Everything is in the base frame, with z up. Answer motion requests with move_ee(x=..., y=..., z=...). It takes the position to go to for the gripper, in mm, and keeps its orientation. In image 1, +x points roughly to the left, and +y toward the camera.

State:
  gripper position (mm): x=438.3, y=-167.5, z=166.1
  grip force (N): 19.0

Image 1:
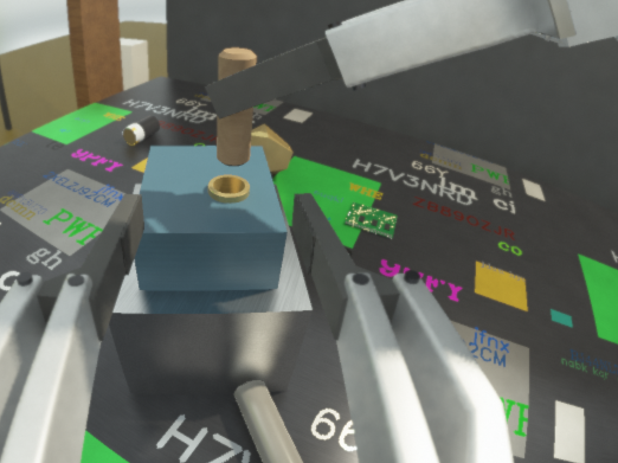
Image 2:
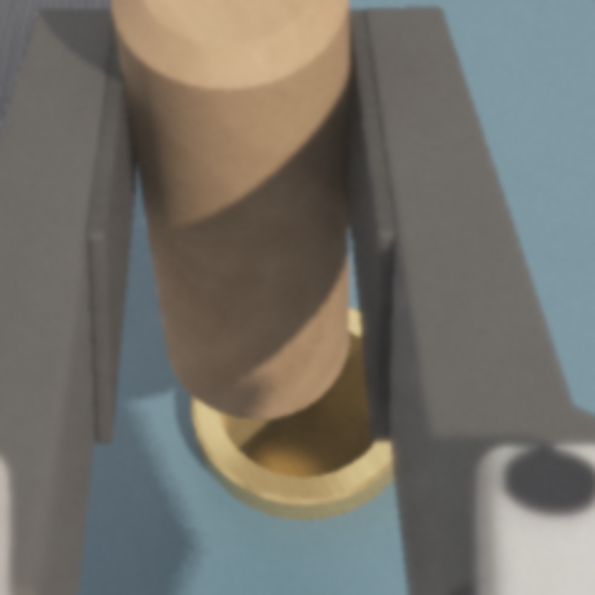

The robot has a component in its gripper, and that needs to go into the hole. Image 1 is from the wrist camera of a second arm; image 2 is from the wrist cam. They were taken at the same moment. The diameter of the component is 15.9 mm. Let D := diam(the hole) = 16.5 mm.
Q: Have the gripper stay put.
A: move_ee(x=438.3, y=-167.5, z=166.1)
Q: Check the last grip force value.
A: 19.0 N
